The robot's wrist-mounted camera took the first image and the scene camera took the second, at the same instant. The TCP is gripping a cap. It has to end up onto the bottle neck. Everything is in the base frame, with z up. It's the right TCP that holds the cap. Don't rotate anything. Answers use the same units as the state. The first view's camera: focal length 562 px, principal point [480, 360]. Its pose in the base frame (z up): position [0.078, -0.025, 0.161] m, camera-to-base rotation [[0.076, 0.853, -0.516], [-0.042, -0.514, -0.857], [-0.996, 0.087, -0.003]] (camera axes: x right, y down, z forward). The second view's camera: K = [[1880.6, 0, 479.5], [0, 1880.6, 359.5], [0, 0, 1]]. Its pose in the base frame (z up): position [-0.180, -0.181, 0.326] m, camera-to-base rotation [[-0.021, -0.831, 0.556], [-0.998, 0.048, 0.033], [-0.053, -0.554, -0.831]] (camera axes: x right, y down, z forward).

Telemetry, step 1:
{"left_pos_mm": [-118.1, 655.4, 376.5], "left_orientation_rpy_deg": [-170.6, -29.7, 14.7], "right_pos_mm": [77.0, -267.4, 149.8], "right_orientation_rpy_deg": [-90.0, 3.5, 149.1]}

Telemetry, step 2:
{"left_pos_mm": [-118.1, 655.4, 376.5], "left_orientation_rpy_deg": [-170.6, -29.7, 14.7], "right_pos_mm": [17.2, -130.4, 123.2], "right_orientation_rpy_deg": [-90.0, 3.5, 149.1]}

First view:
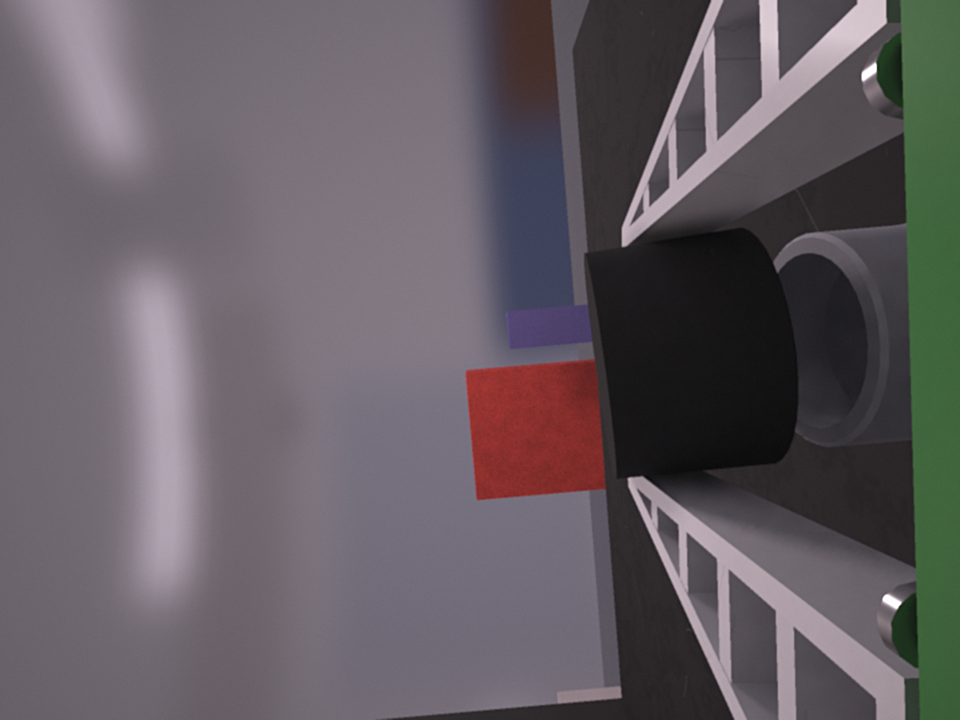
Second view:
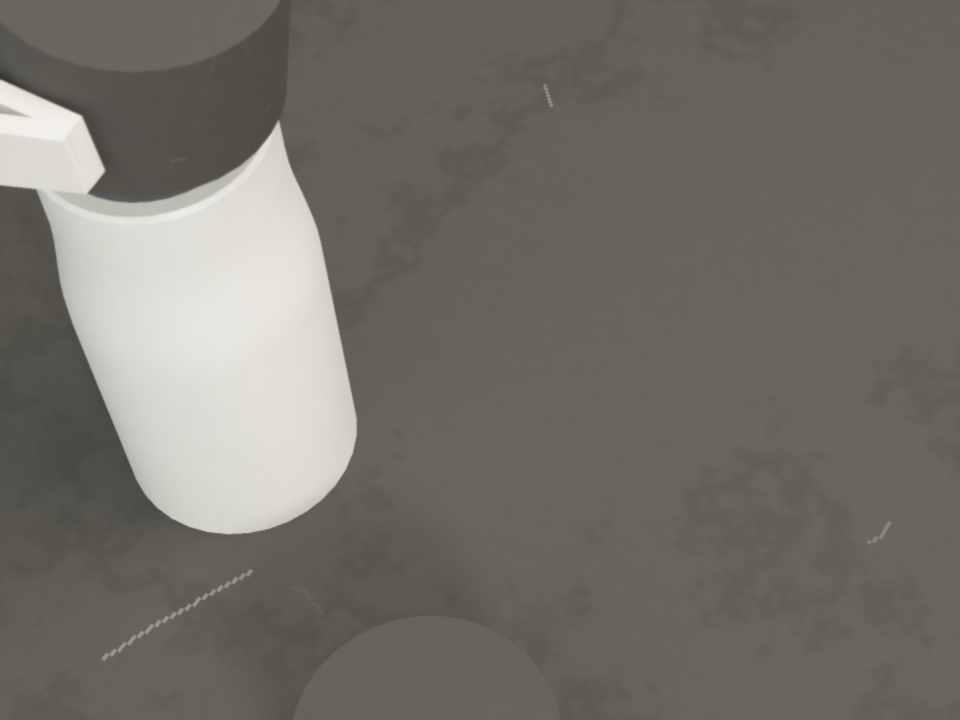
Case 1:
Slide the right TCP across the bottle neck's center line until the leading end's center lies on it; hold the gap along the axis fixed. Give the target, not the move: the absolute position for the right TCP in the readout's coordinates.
[17.8, -129.5, 123.2]
